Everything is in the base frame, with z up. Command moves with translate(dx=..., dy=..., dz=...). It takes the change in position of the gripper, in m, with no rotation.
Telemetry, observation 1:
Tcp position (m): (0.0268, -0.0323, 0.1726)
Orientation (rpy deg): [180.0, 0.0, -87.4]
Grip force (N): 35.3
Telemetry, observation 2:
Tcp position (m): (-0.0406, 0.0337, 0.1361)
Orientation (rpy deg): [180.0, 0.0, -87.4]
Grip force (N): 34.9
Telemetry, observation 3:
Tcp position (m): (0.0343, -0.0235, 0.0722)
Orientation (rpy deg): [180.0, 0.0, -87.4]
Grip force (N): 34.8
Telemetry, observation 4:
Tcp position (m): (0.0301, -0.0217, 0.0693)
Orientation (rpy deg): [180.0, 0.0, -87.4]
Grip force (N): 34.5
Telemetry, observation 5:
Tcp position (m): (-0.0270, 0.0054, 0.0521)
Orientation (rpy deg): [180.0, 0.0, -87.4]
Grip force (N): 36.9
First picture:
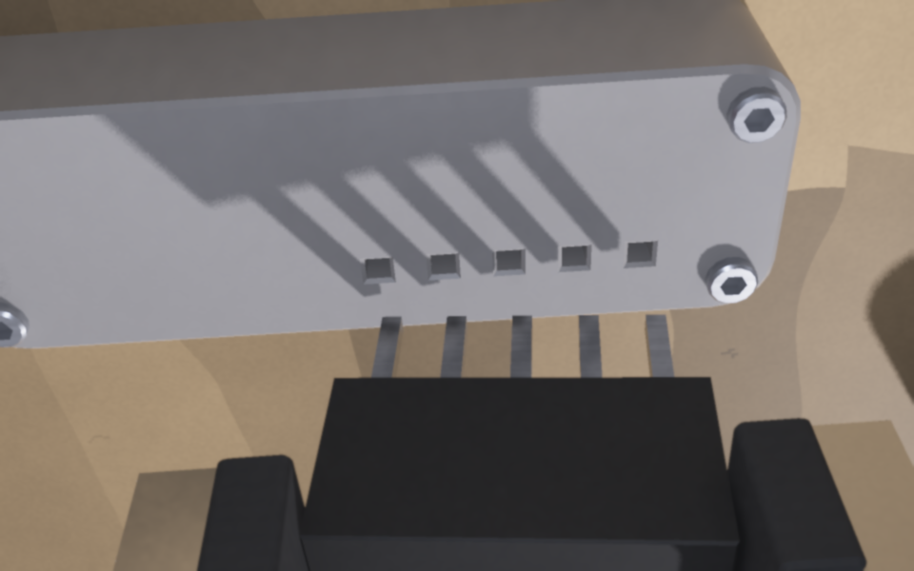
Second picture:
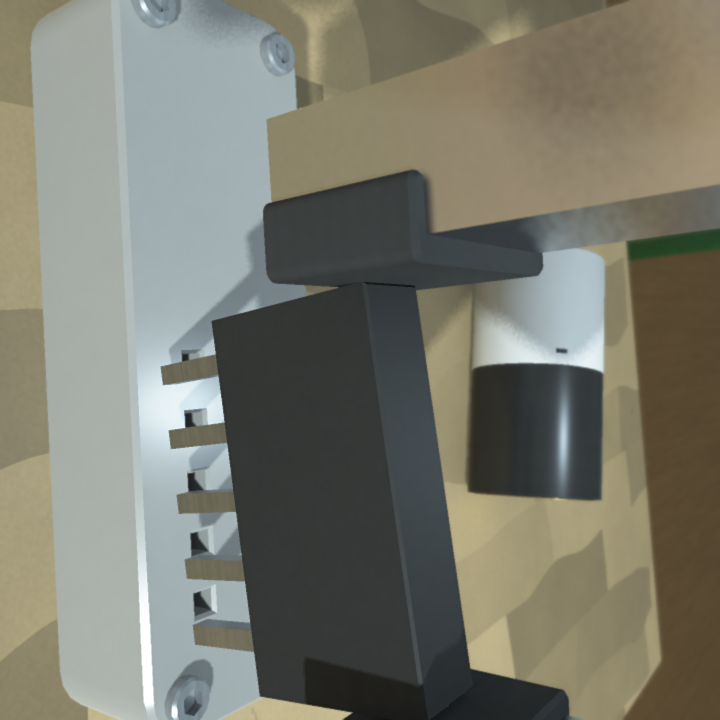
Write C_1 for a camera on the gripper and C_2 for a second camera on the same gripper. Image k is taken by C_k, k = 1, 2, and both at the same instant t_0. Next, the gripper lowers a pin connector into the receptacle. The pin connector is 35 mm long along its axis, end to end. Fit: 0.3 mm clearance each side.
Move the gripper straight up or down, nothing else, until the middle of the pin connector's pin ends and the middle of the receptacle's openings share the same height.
translate(dx=0.0000, dy=0.0000, dz=-0.0043)
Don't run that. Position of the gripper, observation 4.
(0.0301, -0.0217, 0.0693)
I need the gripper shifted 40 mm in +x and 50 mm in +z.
translate(dx=0.0400, dy=0.0000, dz=0.0500)
